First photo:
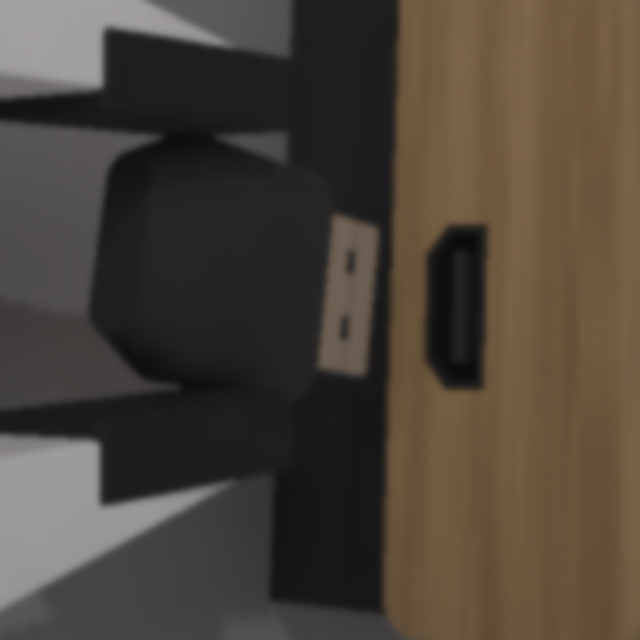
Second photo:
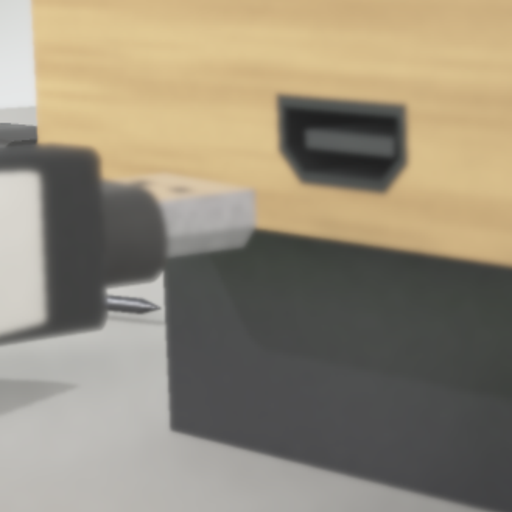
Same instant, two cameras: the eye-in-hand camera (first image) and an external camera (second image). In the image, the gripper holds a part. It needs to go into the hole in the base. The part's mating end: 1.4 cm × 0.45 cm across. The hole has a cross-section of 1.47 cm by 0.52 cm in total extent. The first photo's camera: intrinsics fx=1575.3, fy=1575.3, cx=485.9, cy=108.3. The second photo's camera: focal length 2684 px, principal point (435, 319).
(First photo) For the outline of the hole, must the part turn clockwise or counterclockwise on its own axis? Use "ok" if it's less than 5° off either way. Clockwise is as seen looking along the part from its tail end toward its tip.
ok
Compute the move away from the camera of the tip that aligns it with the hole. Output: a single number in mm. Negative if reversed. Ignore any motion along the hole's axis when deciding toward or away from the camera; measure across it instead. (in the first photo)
-3.9
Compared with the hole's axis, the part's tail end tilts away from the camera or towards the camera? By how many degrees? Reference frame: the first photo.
Away, 1°
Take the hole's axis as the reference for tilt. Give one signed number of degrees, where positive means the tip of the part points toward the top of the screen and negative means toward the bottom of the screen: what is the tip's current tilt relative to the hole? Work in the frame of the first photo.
-6
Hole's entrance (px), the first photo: (455, 306)
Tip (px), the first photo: (353, 301)
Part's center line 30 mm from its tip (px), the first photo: (140, 245)
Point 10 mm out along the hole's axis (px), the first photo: (402, 302)
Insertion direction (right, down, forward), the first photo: [0.49, 0.14, 0.86]
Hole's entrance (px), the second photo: (341, 143)
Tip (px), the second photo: (212, 210)
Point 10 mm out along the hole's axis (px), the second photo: (237, 155)
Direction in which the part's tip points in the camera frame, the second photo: [0.83, -0.13, 0.54]
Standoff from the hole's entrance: 12.5 mm
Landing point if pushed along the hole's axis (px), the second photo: (342, 193)
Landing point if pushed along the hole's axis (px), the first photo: (422, 306)
